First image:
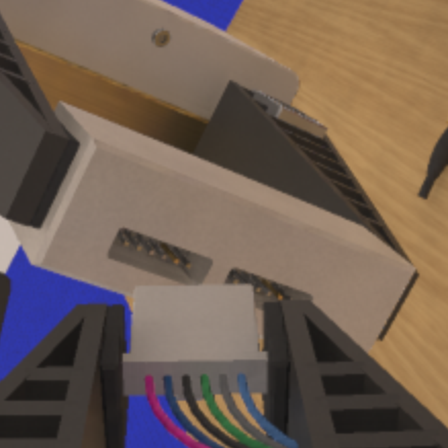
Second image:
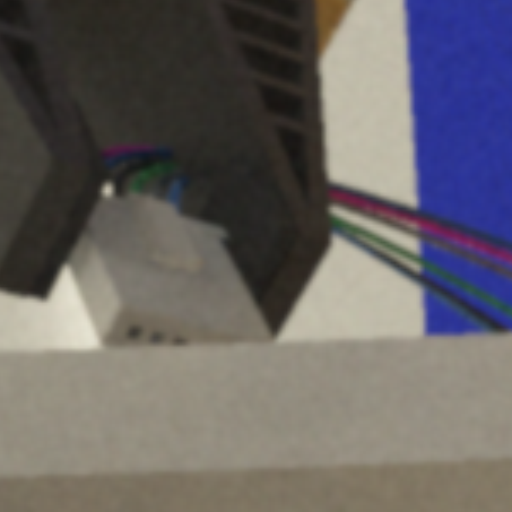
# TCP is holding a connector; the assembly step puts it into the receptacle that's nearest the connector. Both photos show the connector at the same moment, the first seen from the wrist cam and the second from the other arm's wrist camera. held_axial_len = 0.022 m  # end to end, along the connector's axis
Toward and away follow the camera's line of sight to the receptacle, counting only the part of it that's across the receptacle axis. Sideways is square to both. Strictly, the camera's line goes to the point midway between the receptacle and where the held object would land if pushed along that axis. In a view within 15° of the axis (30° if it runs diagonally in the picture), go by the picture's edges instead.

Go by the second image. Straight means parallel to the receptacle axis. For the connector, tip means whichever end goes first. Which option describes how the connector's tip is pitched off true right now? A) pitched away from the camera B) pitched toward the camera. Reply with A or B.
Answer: A
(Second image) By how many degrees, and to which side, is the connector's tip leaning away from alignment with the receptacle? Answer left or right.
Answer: 19 degrees, right
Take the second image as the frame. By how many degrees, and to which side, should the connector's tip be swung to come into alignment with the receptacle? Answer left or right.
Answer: 19 degrees, left
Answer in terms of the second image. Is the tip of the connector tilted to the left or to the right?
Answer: The tip is tilted to the right.
